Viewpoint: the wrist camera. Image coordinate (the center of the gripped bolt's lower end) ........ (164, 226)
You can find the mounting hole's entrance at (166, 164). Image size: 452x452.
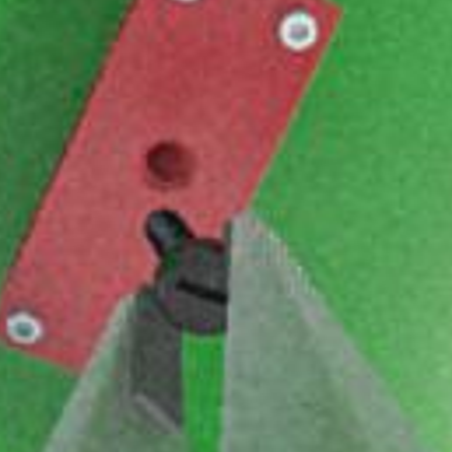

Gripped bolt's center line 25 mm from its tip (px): (202, 284)
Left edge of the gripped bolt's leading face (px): (143, 227)
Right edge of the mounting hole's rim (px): (188, 165)
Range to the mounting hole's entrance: 17.4 cm
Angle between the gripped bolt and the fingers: 13 deg
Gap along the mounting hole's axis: 25.0 mm
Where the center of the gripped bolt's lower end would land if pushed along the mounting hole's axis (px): (165, 163)
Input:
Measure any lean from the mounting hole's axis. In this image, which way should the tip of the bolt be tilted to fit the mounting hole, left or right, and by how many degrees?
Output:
Right, 10 degrees
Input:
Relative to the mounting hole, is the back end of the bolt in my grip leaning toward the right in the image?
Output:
Yes
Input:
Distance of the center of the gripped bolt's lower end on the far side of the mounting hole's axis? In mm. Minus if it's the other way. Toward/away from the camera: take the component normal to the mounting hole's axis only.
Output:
-0.2
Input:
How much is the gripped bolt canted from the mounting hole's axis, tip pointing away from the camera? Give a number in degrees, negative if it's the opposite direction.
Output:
8
